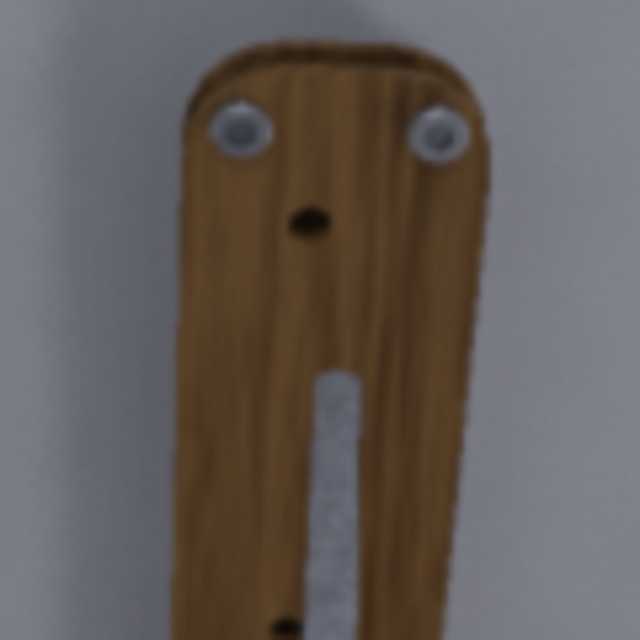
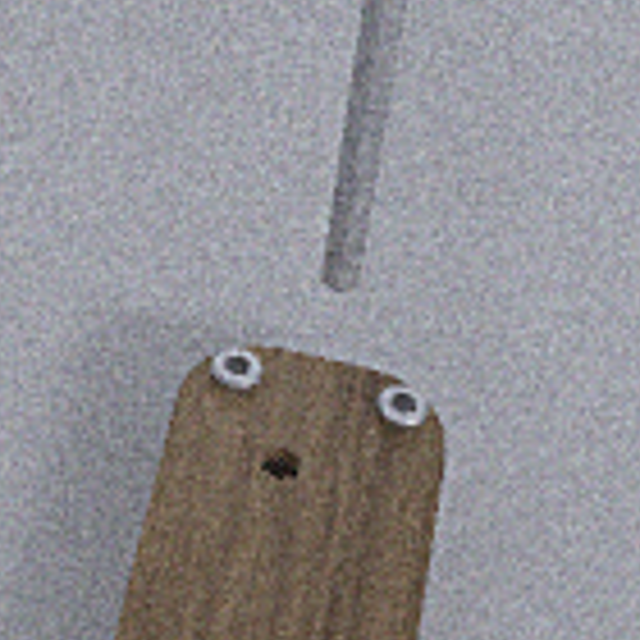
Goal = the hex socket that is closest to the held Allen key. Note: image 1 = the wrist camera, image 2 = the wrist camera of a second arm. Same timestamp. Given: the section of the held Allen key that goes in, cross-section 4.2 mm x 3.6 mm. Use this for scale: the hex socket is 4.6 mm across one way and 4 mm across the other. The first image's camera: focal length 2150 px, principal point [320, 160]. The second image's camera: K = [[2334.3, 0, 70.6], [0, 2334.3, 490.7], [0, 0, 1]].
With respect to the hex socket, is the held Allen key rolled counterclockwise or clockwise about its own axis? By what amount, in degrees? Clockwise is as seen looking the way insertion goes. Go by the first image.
Hard to tell from this view: somewhere between 8° clockwise and 25° counterclockwise. A closer look or another angle would help.
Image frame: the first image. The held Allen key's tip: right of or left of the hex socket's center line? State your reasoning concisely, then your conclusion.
Leading end at [337, 387], hex socket at [310, 225]
Gap along the axis ≈ 27.2 mm
Pushed straight in, it lands at [322, 218]
Its miss has a component of 13.2 px right
Scale that way ≈ 10.57 px/mm
Offset = 13.2 / 10.57 = 1.2 mm
Answer: Right
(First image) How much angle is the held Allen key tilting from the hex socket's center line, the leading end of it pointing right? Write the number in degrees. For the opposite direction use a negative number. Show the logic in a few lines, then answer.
Leading end at [337, 387]
20 mm back along its center line: [332, 546]
If it were straight, that would be at [350, 542]
The difference has a component of 18.2 px left
At about 13.24 px/mm, that's 18.2 / 13.24 = 1.4 mm
Its tail end leans asin(1.4 / 20) = 4° that way, so its leading end points right
Answer: 4
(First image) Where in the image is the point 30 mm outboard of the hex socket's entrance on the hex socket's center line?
[324, 414]
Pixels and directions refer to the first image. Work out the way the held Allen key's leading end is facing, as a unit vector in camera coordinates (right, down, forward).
[0.02, -0.51, 0.86]
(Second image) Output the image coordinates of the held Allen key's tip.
[340, 279]
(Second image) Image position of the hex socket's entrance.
[281, 463]
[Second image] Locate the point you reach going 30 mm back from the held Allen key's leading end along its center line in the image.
[379, 35]
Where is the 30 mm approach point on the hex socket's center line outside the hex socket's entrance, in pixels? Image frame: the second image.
[332, 262]
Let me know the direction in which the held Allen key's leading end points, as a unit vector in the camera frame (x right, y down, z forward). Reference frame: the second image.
[-0.02, 0.62, 0.78]
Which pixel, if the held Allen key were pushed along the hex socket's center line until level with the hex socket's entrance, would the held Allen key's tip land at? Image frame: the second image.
[293, 460]
